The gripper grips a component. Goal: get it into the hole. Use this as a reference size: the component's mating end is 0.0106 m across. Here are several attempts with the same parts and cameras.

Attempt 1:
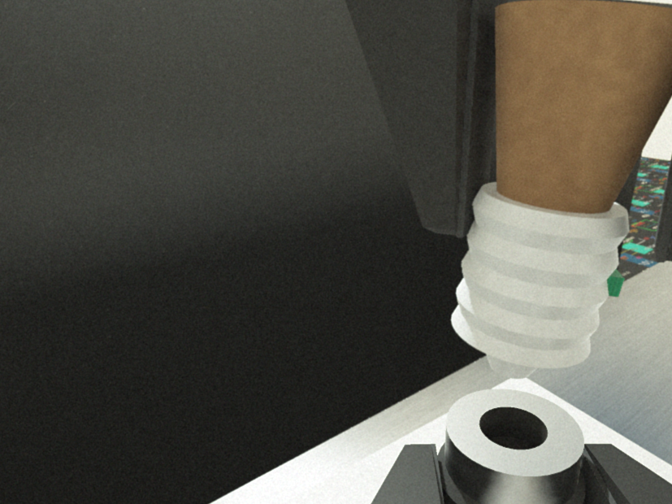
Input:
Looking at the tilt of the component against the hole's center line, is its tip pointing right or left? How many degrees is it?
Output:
6.9° left
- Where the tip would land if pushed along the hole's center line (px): (502, 438)

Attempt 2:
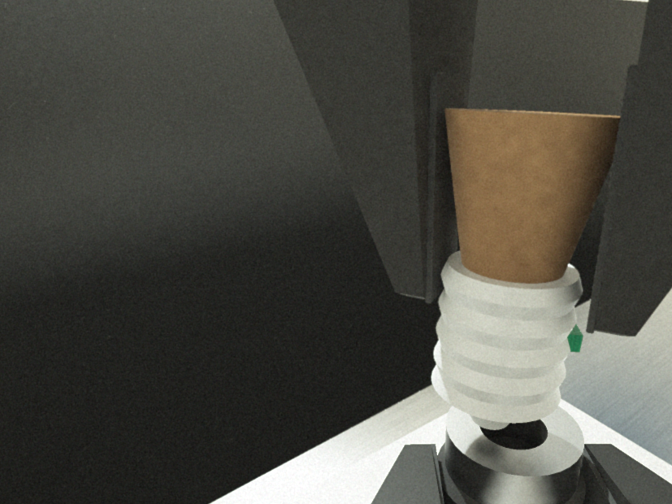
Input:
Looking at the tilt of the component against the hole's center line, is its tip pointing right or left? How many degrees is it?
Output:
2.8° left
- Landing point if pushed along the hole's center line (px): (488, 432)

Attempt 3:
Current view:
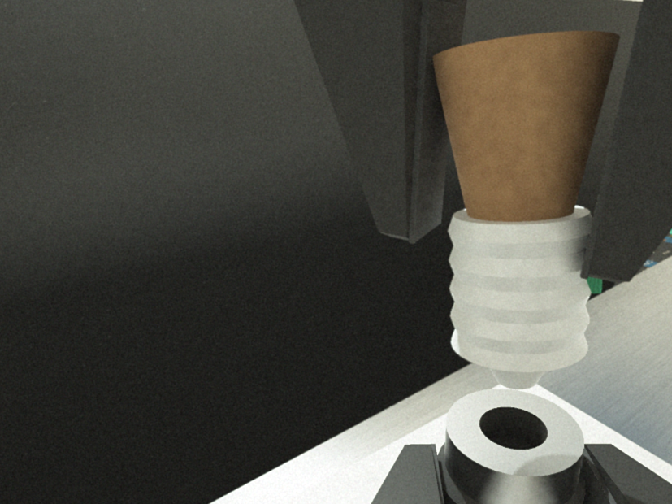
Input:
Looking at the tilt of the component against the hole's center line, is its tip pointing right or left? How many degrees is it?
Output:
4.5° right
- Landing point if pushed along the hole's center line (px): (510, 434)

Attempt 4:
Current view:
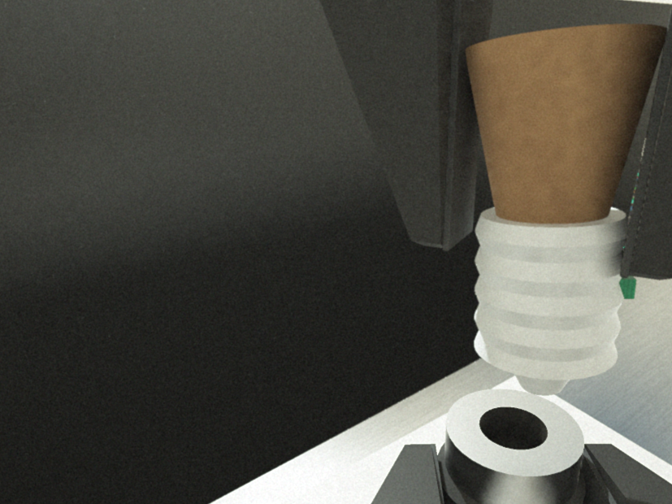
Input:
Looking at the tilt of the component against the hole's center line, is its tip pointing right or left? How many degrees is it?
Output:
3.3° right
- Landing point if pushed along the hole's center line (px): (533, 442)

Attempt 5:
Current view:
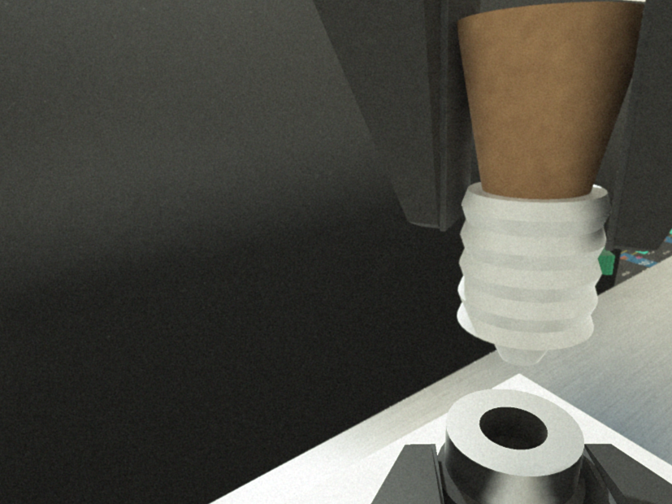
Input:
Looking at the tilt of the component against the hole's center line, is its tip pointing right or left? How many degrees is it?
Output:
0.7° right
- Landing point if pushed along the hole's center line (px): (512, 426)

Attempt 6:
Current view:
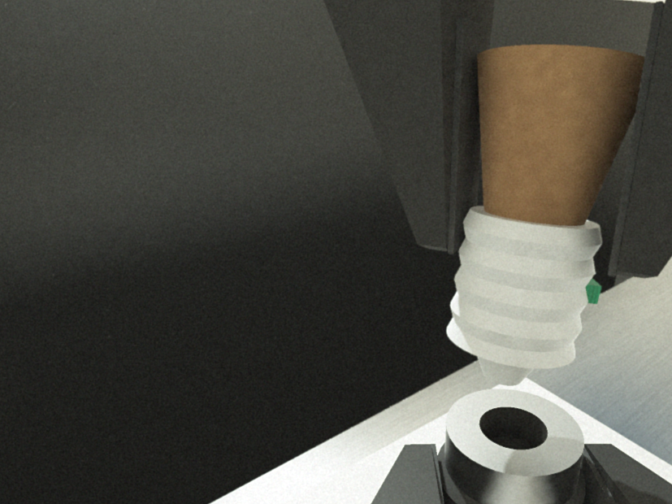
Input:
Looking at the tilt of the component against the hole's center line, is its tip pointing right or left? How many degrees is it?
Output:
4.8° left
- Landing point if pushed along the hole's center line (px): (498, 423)

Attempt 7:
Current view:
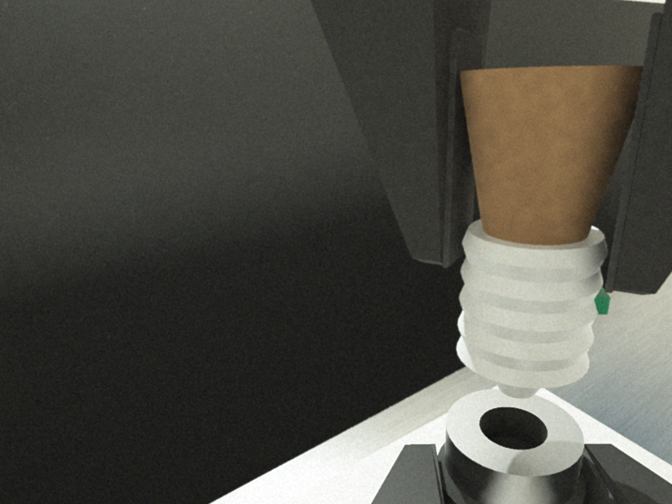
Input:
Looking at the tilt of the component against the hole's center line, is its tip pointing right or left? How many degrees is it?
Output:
0.0°
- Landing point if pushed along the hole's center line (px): (512, 426)

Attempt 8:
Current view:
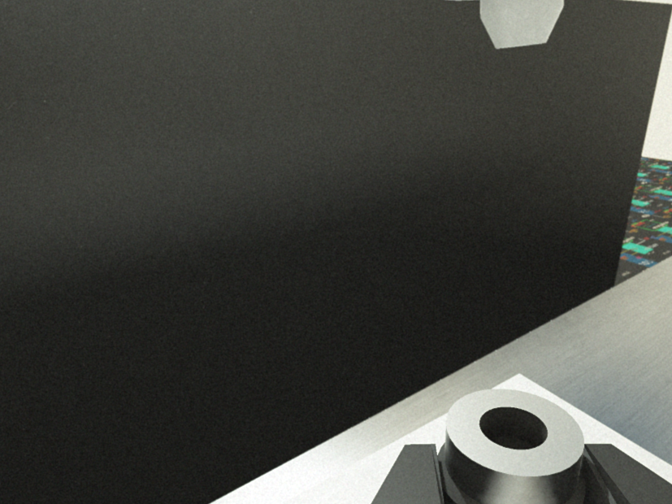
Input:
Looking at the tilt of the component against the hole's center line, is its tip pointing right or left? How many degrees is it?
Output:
4.2° right
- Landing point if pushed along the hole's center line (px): (489, 420)
